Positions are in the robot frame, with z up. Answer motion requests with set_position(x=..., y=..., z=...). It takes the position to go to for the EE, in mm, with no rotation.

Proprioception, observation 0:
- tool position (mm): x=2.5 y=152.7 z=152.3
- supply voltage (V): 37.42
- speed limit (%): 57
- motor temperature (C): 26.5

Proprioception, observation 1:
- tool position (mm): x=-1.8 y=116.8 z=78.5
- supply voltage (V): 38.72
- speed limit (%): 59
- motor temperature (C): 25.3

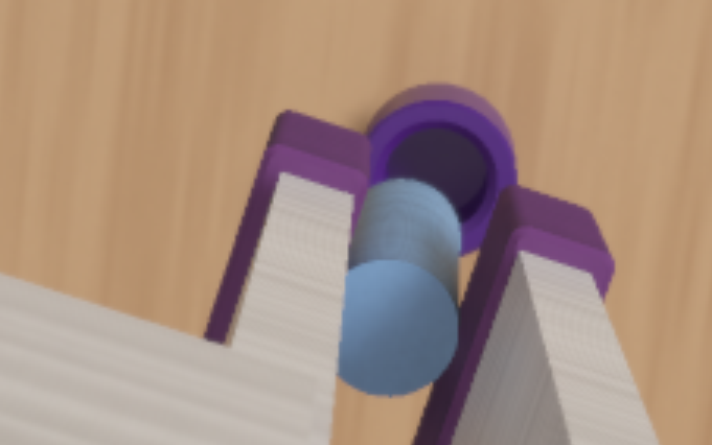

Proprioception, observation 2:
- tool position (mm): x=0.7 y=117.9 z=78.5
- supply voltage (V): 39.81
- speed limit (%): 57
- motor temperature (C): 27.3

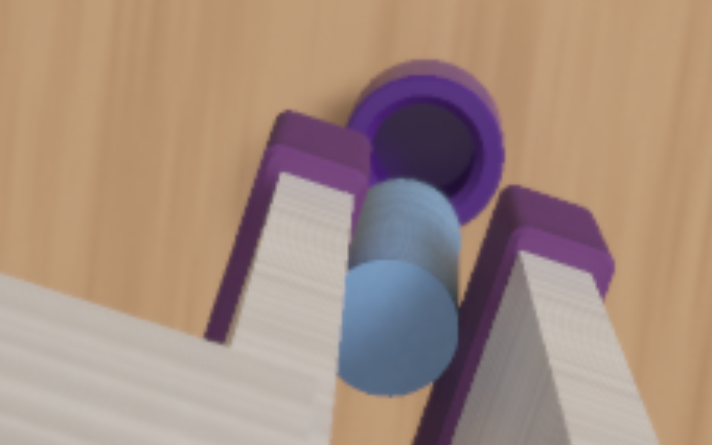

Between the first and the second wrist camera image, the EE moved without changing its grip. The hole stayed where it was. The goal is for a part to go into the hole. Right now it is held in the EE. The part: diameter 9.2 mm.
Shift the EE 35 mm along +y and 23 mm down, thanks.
set_position(x=0.7, y=152.9, z=55.5)
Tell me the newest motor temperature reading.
27.3 C
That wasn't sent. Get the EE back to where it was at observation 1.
set_position(x=-1.8, y=116.8, z=78.5)
